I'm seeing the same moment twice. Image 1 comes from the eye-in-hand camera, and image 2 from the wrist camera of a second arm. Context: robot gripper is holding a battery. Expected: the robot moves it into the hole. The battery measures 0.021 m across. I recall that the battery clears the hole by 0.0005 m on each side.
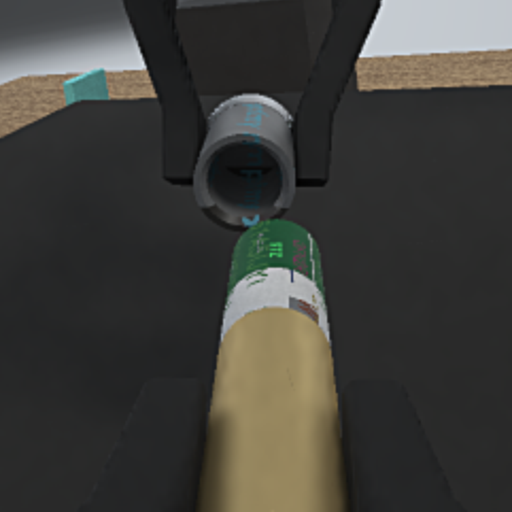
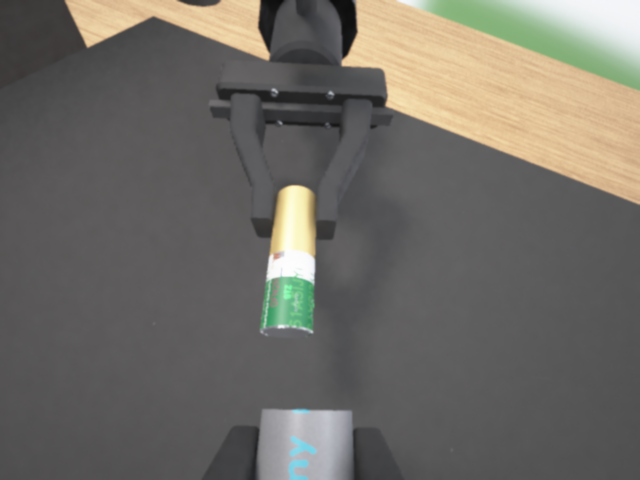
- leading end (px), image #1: (276, 260)
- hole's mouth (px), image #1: (244, 183)
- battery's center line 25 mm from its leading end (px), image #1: (275, 332)
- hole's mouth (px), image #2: (307, 409)
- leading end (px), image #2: (286, 333)
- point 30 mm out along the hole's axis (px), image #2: (310, 317)
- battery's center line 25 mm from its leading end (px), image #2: (290, 275)
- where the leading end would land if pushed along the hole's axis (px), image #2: (280, 409)
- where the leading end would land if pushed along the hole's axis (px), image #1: (277, 208)
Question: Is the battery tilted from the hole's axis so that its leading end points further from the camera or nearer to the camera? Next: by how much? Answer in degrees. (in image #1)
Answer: 0°
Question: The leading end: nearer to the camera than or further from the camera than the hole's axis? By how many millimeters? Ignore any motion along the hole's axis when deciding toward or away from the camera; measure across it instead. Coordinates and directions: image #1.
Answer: 6.7 mm further
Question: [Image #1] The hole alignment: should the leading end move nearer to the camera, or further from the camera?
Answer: nearer
